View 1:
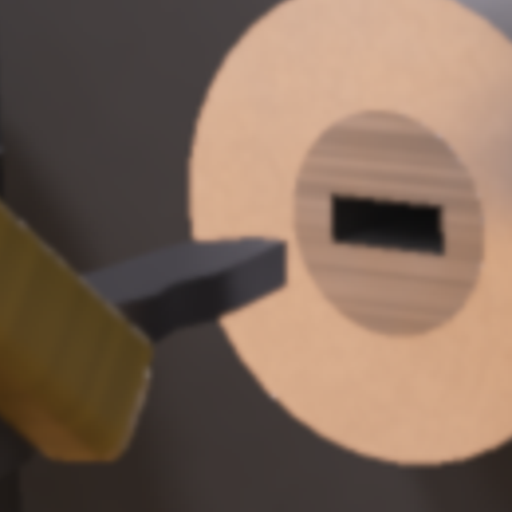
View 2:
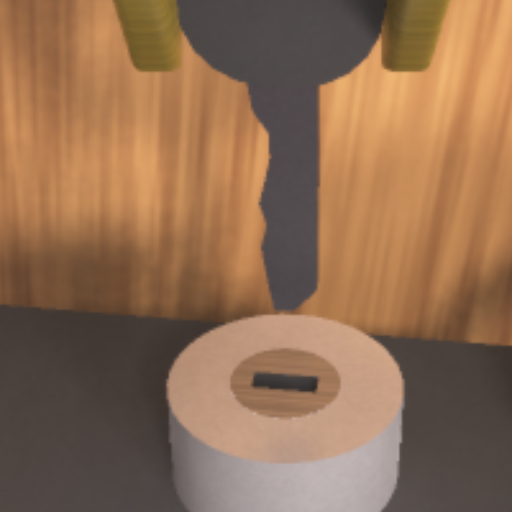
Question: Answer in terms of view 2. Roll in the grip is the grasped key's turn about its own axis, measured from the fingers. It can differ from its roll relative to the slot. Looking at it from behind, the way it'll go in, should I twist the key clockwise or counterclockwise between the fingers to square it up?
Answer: counterclockwise
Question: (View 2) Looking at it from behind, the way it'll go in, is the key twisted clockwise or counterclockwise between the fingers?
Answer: clockwise
